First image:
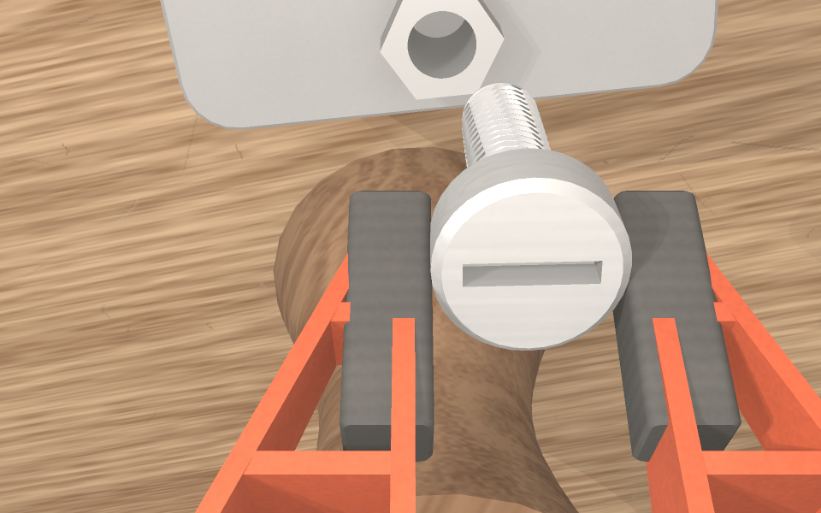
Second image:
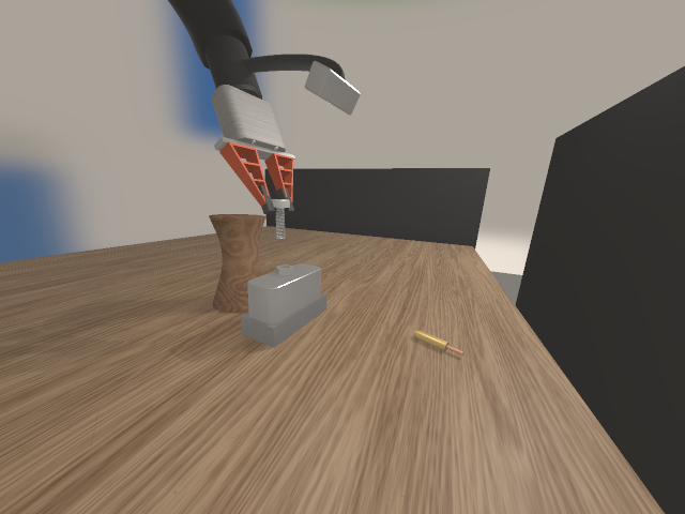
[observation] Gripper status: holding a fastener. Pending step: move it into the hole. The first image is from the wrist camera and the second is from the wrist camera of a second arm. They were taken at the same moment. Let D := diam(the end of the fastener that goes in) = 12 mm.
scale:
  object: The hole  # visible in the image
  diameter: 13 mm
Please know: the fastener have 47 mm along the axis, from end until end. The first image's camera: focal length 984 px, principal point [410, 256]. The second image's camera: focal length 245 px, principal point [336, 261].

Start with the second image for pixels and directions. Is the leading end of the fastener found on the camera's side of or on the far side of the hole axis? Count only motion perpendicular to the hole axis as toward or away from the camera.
camera's side

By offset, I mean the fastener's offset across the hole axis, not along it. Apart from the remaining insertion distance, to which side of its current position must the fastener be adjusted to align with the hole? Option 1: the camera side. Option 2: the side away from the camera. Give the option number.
2

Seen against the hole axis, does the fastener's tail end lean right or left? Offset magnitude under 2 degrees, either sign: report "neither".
neither

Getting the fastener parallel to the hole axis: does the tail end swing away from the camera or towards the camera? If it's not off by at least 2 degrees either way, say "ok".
ok

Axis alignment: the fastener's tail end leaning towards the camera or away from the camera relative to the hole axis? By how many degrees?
1.0 degrees away

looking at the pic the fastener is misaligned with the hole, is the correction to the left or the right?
to the right
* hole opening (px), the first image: [442, 45]
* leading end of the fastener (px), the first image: [499, 117]
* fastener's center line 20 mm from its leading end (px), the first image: [511, 172]
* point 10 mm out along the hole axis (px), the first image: [444, 62]
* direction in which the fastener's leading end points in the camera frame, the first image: [0.00, -0.50, 0.87]
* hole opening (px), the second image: [284, 267]
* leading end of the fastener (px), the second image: [280, 238]
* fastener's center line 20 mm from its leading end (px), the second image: [280, 222]
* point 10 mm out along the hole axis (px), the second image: [284, 259]
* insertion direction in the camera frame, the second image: [-0.04, 0.97, 0.25]
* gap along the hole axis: 38.6 mm
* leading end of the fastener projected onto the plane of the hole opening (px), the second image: [281, 268]
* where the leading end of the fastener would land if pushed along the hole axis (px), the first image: [480, 41]
